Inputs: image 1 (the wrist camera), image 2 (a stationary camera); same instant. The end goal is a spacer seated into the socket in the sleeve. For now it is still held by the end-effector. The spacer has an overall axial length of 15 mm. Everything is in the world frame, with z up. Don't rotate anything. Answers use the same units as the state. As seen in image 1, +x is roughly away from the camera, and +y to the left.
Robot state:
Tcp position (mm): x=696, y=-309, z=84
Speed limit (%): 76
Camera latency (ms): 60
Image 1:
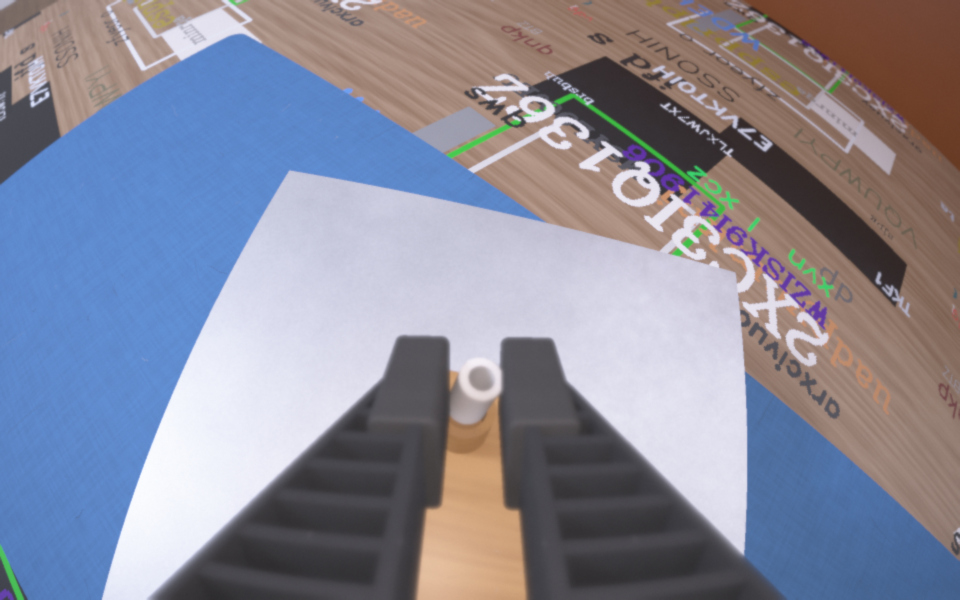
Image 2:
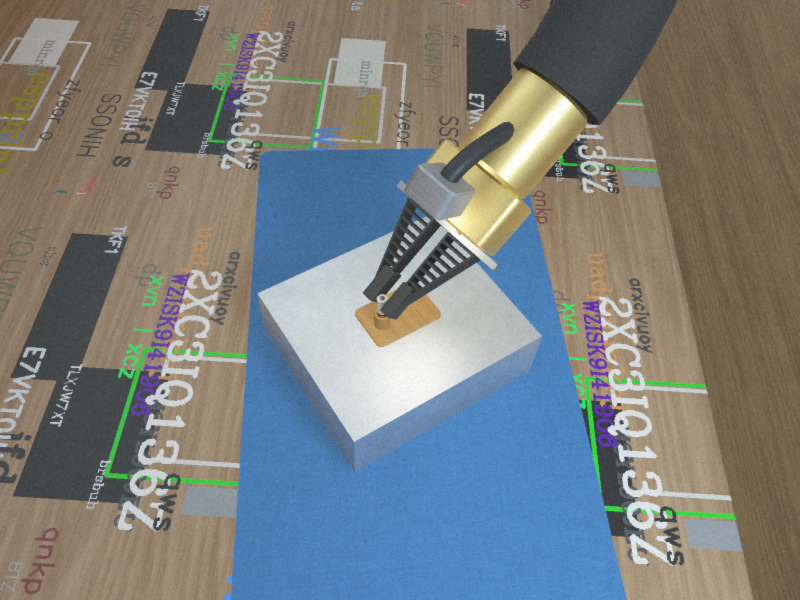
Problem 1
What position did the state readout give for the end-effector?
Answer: x=696, y=-309, z=84
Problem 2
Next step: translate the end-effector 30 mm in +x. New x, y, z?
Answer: x=726, y=-309, z=84
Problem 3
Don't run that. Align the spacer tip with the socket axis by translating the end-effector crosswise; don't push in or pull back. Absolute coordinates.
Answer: x=696, y=-309, z=84
